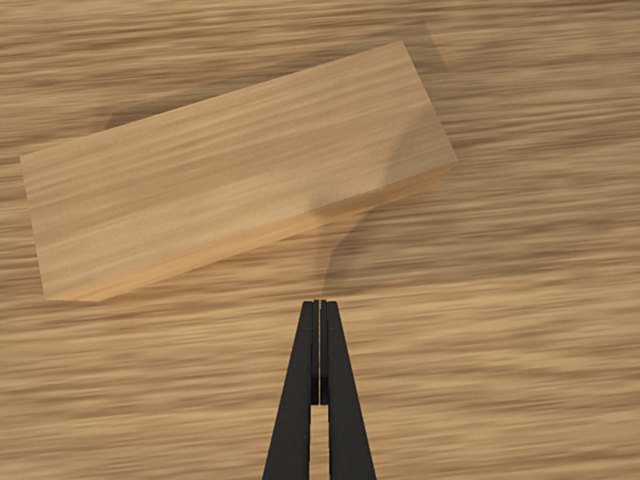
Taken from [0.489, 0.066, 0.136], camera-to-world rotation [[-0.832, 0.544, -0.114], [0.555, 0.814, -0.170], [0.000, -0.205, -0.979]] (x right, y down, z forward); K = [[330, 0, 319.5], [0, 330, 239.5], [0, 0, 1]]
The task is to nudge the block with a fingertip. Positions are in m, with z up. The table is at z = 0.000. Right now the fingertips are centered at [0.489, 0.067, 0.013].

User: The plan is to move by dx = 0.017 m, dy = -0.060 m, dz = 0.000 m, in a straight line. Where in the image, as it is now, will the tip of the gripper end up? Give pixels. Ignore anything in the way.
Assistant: [198, 205]

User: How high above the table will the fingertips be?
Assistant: 0.013 m

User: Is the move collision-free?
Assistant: No.
